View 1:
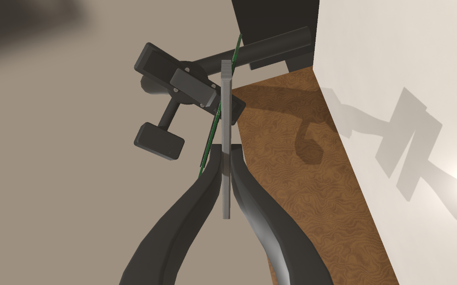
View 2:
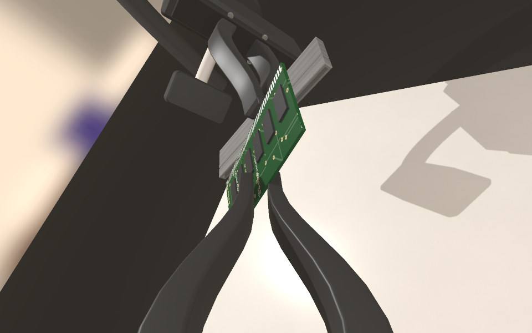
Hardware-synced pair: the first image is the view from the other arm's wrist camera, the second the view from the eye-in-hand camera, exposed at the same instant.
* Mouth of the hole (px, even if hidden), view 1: [226, 138]
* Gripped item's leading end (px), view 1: [213, 129]
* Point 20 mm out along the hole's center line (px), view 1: [226, 120]
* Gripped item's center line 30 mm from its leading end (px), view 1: [220, 105]
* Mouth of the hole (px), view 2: [266, 132]
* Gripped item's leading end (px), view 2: [248, 135]
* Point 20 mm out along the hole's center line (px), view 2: [269, 160]
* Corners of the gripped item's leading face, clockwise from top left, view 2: [278, 66], [282, 67], [229, 181], [226, 180]
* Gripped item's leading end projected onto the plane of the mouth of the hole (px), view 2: [248, 133]
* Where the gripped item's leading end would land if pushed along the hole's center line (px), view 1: [213, 130]
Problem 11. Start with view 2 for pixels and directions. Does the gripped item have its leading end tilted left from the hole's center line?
Yes
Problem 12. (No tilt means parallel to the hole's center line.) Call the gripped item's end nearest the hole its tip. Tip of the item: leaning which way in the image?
Left
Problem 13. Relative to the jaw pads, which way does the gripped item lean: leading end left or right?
Left
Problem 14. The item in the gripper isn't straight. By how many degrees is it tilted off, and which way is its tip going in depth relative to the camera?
4°, tip toward the camera
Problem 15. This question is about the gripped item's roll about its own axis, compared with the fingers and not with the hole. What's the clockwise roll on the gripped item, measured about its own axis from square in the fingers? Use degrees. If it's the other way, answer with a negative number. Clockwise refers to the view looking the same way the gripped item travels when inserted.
21
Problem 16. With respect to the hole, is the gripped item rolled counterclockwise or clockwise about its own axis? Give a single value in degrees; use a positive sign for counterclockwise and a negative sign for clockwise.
15
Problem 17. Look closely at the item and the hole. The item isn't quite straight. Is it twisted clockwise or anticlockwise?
anticlockwise
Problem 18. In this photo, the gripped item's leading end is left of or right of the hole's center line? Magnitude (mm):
Left, 9 mm
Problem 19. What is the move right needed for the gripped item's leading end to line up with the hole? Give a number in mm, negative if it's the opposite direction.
9
